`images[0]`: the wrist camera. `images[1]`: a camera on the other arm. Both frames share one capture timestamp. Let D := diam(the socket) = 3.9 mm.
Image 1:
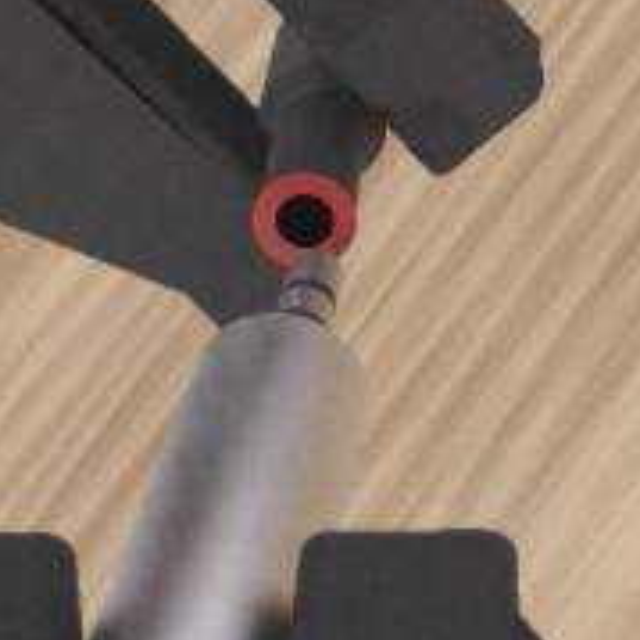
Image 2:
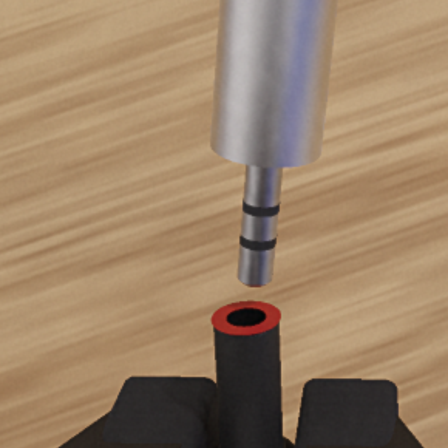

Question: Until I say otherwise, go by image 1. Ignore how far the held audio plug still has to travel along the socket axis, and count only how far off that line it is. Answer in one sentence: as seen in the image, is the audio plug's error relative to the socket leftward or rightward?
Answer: Its error is rightward.

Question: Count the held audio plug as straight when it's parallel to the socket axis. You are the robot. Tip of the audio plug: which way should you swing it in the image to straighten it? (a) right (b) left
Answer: b

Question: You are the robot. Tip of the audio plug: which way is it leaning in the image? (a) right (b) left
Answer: a

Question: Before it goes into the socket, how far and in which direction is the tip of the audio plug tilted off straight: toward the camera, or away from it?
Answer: 5° toward the camera

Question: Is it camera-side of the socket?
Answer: No.

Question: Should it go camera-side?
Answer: Yes.
